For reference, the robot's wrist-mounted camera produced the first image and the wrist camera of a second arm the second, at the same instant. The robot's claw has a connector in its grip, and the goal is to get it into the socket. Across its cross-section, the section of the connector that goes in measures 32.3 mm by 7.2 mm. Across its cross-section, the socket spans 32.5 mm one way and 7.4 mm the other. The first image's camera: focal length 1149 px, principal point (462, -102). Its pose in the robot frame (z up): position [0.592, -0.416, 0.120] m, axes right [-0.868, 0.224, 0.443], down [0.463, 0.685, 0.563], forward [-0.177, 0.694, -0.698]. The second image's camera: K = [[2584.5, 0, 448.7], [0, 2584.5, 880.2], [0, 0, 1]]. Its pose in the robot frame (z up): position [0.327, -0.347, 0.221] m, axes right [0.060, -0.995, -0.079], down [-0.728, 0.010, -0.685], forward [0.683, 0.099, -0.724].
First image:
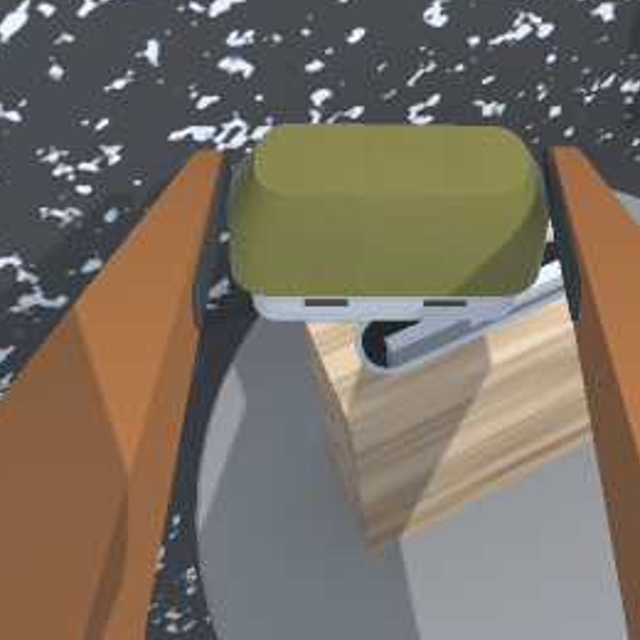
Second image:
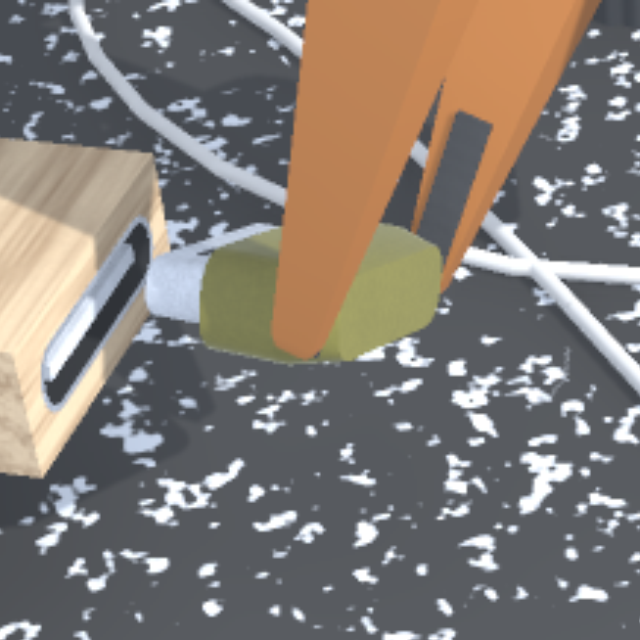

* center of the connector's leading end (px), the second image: (207, 267)
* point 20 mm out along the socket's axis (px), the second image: (252, 330)
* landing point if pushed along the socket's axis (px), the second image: (138, 259)
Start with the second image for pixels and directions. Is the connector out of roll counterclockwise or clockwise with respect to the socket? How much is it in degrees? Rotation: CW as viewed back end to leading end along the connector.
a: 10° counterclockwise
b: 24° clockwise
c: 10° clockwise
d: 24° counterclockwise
b
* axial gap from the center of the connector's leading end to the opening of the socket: 9 mm
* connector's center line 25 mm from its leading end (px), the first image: (392, 158)
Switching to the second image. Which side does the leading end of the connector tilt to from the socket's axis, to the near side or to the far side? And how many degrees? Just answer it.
far side, 4°
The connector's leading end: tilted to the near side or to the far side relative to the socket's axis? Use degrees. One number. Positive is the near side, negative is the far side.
-4
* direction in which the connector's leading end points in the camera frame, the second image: [-0.92, -0.24, 0.31]
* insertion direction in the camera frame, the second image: [-0.95, -0.17, 0.26]
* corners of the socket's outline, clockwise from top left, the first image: (354, 328), (569, 232), (597, 274), (376, 376)
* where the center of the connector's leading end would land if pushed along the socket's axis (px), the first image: (388, 335)
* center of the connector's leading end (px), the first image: (384, 295)
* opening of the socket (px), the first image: (478, 300)
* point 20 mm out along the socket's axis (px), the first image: (478, 208)
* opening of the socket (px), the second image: (98, 311)
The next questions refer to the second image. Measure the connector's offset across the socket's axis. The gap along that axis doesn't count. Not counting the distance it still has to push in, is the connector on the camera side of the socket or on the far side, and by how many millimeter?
On the far side, 11 mm.
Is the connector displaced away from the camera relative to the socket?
Yes
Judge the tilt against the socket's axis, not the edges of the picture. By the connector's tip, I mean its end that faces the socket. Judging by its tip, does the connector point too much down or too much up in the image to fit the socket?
up
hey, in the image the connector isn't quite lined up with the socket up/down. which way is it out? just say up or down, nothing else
up
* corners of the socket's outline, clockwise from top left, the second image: (143, 212), (153, 263), (51, 415), (39, 364)
